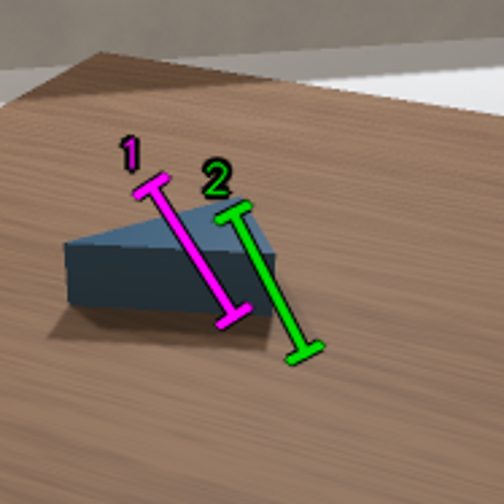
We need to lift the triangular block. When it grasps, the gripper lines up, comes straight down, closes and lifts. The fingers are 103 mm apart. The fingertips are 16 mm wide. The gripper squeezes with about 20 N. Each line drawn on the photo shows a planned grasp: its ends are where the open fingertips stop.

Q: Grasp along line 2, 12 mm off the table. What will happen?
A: It's held firmly, and lifts cleanly.
